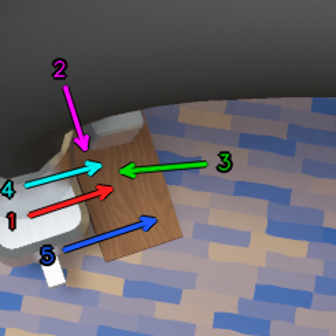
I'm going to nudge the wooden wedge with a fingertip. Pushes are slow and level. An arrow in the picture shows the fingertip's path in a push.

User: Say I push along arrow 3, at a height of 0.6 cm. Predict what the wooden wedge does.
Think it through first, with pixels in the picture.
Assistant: The push goes from (205, 164) to (122, 171).
In the picture, it goes mostly left.
The center of mass is at (117, 170).
The push's line passes through the center of mass.
Pushing left, through the center of mass, slides it with almost no turn.
Answer: It slides along with almost no turn.
